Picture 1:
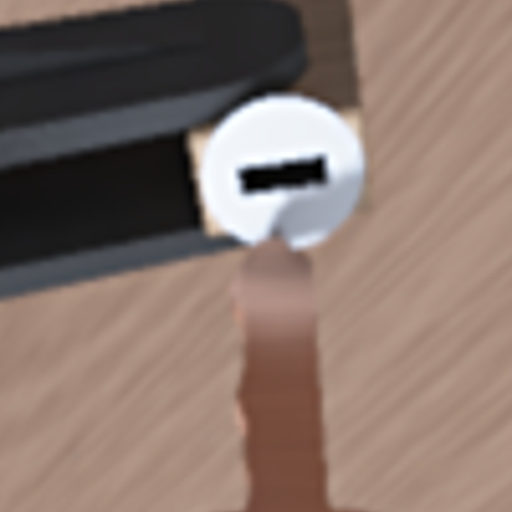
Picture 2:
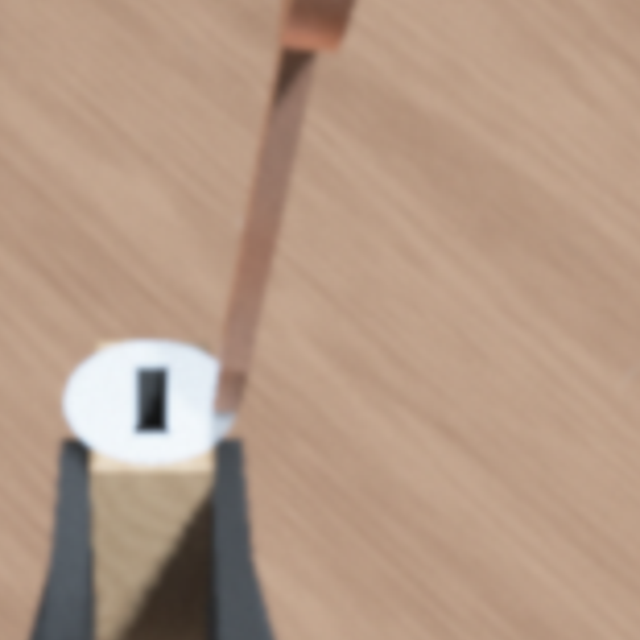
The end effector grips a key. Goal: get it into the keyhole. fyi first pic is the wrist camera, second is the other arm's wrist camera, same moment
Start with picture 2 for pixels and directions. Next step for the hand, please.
Tilt the key's tail end 6° to the left, pivoting on its tip. Twist it 7° anticlockwise, as seen from its tail end. Shift the key 5 mm to the left and 2 mm further from the camera. Then slide it straight in.
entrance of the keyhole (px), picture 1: (283, 175)
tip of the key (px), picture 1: (269, 248)
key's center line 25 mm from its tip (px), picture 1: (279, 457)
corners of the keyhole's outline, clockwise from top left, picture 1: (234, 166), (327, 152), (331, 184), (239, 197)
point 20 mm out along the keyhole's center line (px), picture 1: (287, 309)
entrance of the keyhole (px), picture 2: (151, 400)
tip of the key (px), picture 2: (225, 402)
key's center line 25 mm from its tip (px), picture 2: (286, 107)
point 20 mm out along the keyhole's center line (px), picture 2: (151, 176)
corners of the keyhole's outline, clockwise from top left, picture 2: (133, 366), (169, 366), (170, 435), (133, 435)
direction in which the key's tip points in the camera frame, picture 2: [-0.10, 0.65, 0.76]
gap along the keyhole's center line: 2 mm
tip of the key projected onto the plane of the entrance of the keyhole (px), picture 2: (224, 417)
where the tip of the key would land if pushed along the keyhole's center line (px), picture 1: (269, 239)
